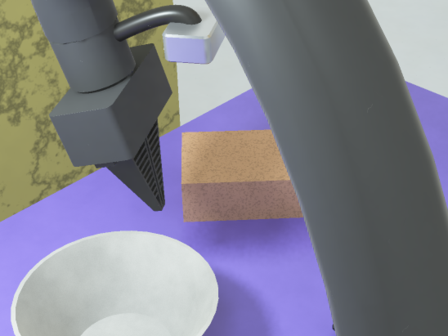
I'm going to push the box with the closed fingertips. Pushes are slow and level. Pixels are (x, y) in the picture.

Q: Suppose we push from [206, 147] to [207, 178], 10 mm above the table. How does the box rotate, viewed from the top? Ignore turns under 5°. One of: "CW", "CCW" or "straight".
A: CCW
